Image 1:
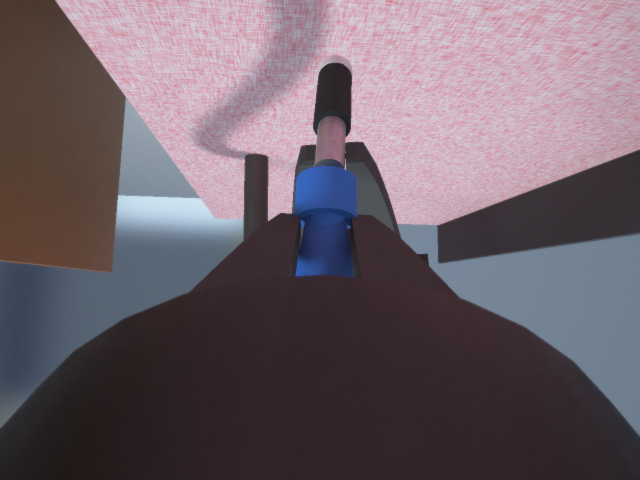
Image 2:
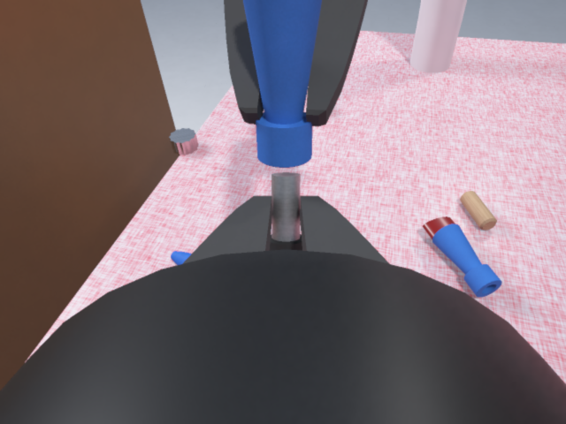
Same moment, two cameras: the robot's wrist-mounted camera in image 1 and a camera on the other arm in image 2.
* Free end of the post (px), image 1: x=329, y=170
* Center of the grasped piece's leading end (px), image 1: x=326, y=180
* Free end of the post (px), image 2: x=286, y=174
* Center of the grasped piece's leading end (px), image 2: x=284, y=156
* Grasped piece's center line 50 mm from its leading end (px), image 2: x=282, y=26
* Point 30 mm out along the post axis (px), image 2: x=286, y=100
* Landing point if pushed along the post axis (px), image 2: x=284, y=173
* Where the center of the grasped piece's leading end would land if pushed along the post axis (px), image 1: x=327, y=167
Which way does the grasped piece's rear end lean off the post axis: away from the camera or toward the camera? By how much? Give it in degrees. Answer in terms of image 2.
Toward, 18°
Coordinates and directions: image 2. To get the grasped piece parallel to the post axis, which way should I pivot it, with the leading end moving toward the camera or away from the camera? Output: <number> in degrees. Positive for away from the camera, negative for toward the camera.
-18
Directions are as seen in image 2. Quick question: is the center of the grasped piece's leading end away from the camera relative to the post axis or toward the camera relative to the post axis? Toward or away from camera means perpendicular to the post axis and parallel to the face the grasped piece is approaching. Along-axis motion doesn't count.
Away
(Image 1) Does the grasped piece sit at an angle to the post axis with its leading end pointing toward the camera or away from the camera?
Toward
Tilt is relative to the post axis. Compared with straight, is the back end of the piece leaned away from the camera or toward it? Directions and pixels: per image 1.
Away from the camera
